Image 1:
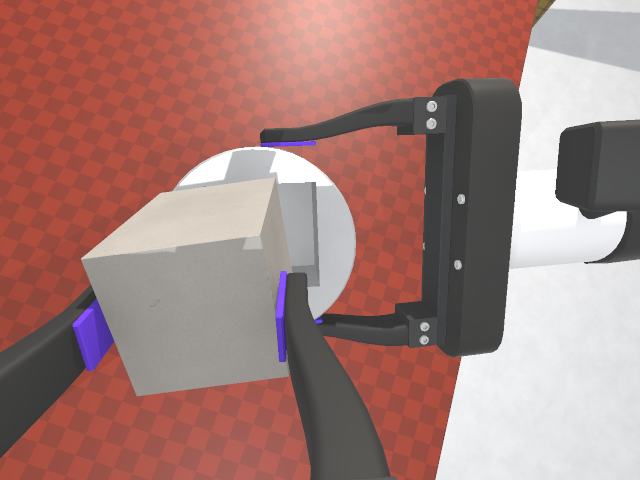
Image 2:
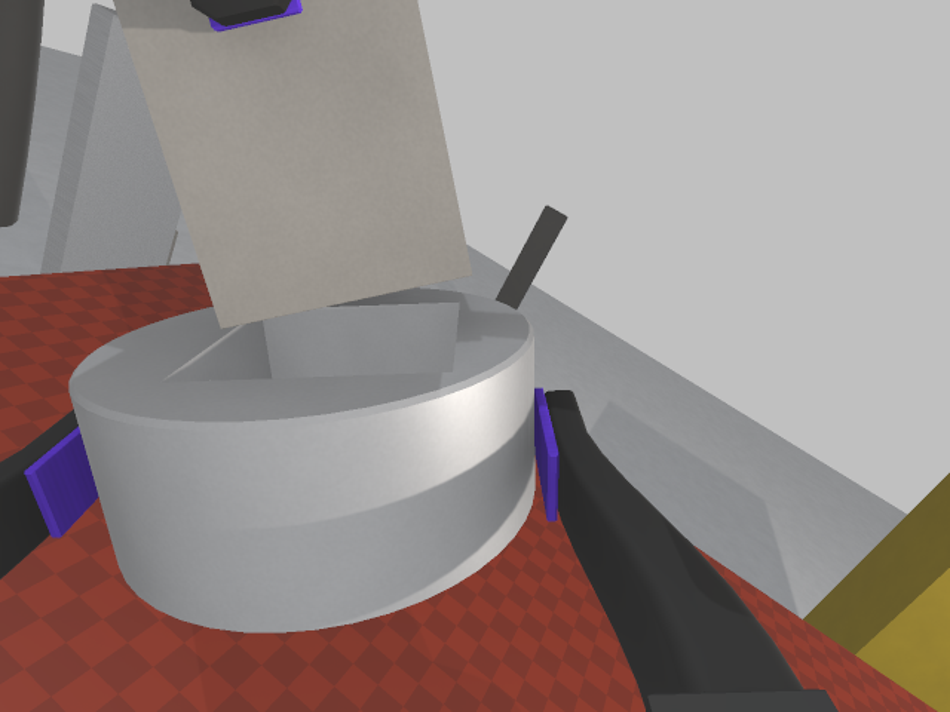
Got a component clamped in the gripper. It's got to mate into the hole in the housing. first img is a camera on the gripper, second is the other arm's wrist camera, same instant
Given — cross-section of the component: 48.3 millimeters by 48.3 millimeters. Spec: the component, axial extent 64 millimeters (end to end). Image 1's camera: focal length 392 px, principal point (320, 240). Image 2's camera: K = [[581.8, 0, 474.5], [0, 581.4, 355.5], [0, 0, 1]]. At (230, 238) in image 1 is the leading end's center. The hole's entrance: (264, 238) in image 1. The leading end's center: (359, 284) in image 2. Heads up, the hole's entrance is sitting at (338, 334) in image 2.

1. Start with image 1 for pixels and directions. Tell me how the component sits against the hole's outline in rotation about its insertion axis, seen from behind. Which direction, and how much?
Counterclockwise, 6 degrees

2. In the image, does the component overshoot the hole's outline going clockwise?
No.

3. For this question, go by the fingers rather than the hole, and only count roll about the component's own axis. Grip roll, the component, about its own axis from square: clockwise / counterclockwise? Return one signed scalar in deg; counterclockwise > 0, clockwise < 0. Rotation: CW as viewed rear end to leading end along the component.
6

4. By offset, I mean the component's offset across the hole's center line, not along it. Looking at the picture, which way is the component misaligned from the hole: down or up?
Up

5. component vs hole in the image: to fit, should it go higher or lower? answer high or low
low

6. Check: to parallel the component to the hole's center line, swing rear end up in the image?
yes
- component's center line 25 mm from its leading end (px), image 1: (219, 263)
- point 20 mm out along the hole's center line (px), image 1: (261, 249)
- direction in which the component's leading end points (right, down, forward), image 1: [-0.04, -0.39, 0.92]
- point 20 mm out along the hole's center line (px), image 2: (326, 238)
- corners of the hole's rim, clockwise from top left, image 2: (158, 382), (260, 309), (459, 302), (452, 372)
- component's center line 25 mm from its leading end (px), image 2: (331, 172)
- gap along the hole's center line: 7.7 mm
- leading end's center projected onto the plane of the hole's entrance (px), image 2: (363, 316)
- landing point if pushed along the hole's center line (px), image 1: (232, 234)

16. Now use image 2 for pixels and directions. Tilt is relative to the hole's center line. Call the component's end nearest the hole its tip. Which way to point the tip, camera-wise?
Away from the camera.

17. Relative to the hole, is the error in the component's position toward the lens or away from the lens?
Away from the lens

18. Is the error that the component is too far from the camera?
Yes
